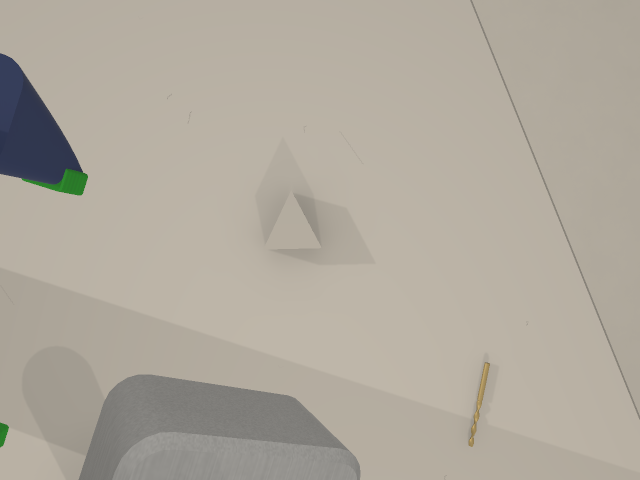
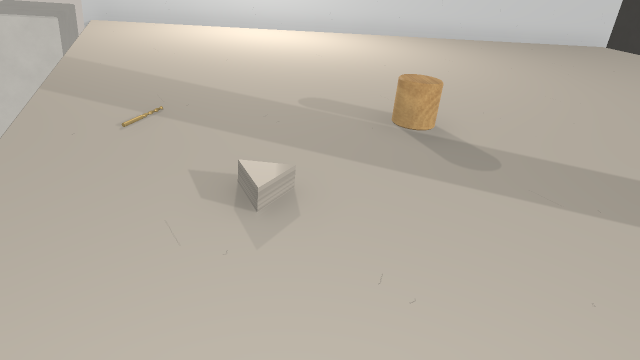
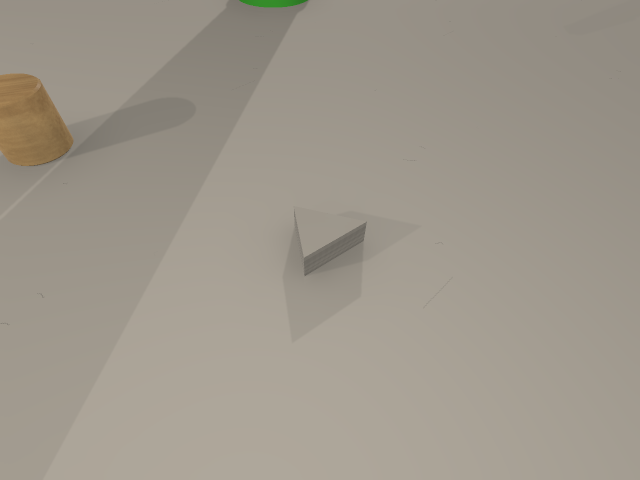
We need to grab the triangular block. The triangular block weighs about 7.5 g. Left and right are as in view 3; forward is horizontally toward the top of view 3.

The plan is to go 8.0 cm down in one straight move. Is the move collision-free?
Yes
